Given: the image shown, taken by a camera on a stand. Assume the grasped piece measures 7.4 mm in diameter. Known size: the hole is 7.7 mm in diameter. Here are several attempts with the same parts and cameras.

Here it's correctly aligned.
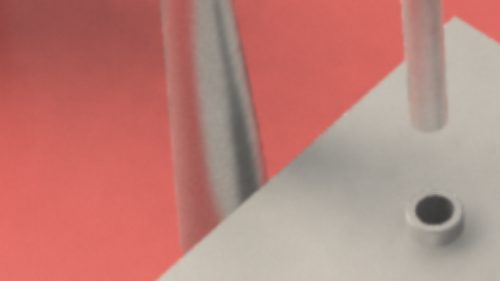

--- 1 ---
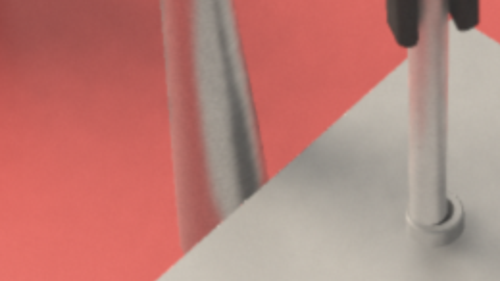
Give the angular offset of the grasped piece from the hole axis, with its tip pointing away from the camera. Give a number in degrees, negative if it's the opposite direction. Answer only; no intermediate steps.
2
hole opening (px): (434, 210)
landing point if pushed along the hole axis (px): (429, 223)
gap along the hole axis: 4 mm

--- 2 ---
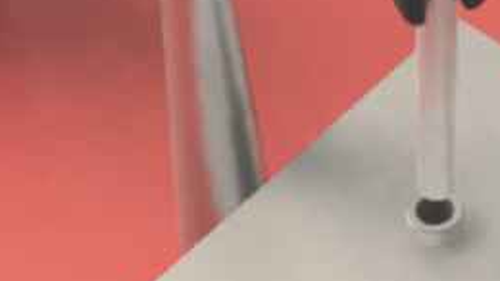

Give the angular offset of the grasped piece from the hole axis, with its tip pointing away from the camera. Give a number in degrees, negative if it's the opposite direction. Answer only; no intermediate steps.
4
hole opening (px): (434, 210)
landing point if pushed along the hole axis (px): (439, 224)
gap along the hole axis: 12 mm

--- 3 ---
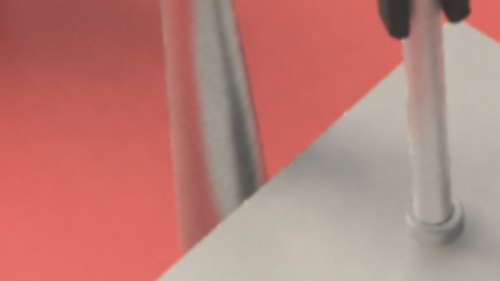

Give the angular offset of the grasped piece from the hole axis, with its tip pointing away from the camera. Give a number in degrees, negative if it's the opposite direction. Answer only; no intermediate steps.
0
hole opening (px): (434, 210)
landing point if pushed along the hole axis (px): (434, 223)
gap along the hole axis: 4 mm

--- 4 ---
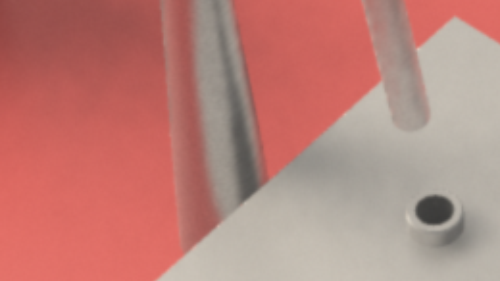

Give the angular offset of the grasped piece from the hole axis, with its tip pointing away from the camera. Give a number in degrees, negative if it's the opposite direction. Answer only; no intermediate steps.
5
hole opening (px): (434, 210)
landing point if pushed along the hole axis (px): (418, 224)
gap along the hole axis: 33 mm

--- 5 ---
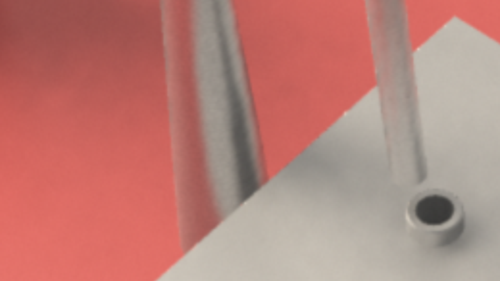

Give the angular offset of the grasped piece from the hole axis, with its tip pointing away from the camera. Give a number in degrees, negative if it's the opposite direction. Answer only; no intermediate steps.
-5
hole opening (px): (434, 210)
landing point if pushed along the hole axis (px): (410, 190)
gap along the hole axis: 5 mm
